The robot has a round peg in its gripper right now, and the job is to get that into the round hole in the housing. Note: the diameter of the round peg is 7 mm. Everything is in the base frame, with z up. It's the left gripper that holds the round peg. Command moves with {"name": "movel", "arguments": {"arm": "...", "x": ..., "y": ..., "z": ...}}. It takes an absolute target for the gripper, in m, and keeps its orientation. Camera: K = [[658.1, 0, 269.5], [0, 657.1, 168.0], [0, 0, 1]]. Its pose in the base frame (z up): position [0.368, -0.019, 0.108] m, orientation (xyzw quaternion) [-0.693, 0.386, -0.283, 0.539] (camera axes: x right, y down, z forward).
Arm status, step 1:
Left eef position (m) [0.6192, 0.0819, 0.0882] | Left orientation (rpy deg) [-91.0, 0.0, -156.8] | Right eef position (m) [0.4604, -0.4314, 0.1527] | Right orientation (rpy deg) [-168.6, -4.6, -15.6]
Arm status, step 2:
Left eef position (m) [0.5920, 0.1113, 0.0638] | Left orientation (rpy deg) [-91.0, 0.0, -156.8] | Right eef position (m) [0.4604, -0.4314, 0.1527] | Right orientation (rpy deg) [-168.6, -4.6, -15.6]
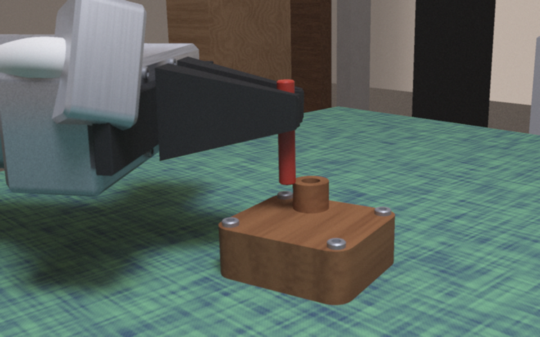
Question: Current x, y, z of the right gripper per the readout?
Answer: [0.4604, -0.4314, 0.1527]
